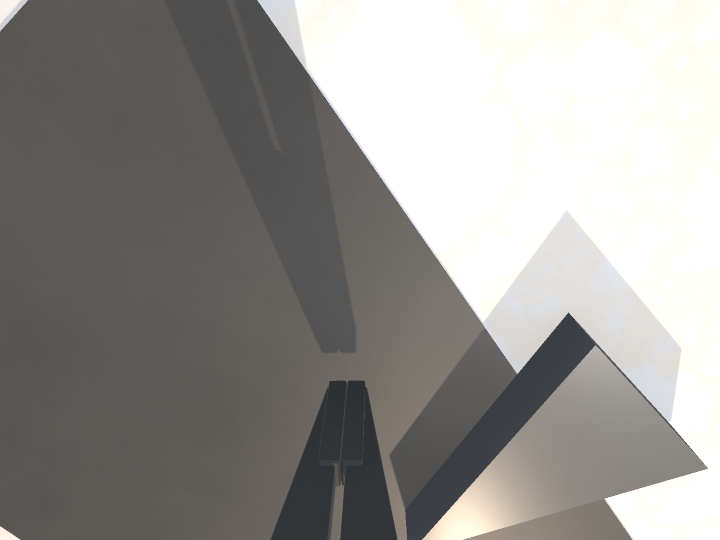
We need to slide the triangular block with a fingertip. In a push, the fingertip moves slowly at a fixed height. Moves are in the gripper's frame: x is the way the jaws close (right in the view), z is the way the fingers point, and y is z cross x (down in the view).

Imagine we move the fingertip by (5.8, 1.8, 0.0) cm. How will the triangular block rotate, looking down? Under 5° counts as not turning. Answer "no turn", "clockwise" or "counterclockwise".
no turn

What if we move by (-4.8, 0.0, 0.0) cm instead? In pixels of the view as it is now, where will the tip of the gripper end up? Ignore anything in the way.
(195, 392)

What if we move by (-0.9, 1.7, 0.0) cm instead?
(322, 434)

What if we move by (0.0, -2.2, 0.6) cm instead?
(344, 317)
